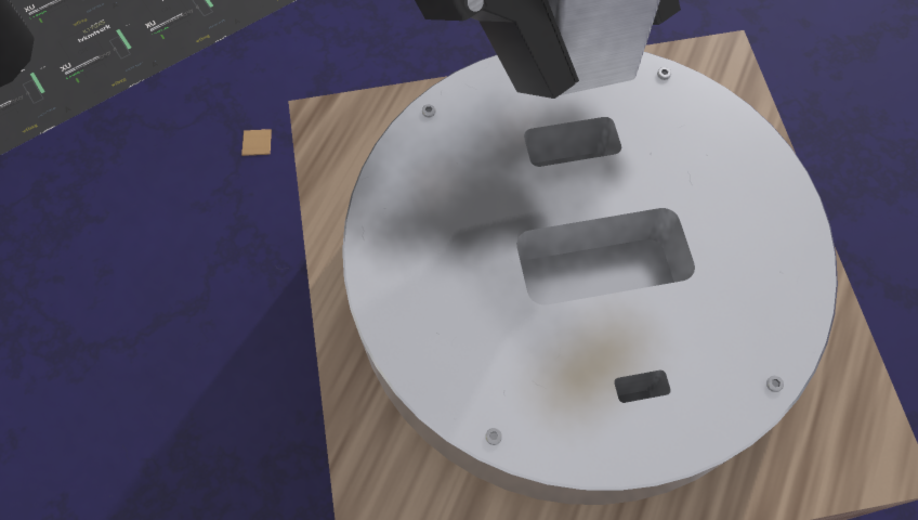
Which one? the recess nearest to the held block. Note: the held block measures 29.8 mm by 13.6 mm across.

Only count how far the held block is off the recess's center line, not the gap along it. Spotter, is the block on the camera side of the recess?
No
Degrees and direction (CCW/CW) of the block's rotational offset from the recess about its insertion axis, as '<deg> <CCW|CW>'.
3 CCW
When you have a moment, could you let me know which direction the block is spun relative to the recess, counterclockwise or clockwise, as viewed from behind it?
Counterclockwise
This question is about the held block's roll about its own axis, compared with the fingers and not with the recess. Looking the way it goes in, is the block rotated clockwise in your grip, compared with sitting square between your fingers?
Yes
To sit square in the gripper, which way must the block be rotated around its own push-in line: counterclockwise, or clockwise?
It must be rotated counterclockwise, by 25 degrees.
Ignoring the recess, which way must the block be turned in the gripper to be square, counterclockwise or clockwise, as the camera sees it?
It must be turned counterclockwise in the gripper.
